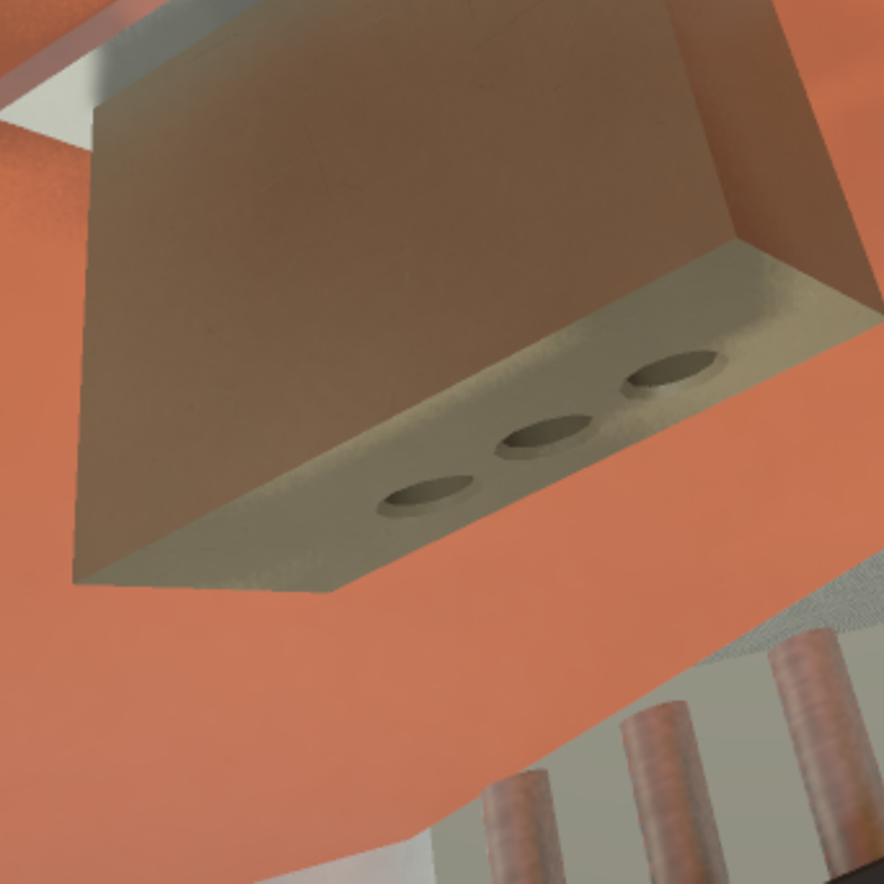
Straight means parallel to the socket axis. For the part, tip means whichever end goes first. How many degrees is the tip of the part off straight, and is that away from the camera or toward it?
4°, away from the camera
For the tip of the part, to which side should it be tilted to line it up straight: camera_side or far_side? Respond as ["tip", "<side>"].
["tip", "camera_side"]
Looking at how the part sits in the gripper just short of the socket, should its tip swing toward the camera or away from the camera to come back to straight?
Its tip should swing 4° toward the camera.
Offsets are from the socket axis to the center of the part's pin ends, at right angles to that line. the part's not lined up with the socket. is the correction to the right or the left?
to the left
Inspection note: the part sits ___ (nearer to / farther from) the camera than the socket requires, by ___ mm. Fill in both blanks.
Nearer to, 2.1 mm
